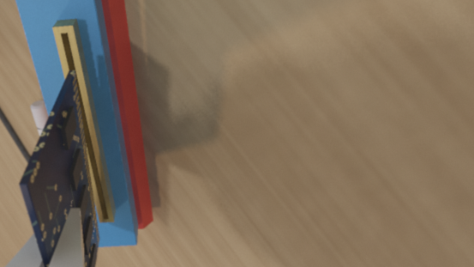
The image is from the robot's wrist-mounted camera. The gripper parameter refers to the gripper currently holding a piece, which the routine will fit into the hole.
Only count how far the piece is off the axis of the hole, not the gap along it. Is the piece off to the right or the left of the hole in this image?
The right

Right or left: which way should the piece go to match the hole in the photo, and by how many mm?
Left, 1.8 mm

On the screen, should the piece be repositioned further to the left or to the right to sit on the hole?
It should be repositioned further to the left.

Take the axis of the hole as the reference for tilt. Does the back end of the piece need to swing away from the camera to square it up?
No

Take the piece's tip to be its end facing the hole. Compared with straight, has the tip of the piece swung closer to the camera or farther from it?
closer

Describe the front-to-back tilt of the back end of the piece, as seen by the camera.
Leaning away from the camera

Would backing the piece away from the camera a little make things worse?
Yes

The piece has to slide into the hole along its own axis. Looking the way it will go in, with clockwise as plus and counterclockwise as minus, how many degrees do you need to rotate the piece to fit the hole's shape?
-4.8°
